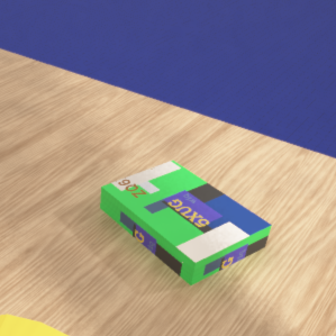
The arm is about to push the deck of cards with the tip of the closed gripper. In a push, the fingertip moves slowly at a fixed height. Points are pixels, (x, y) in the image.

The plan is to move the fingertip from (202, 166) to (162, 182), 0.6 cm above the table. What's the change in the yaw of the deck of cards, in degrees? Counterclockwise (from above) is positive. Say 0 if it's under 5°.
20
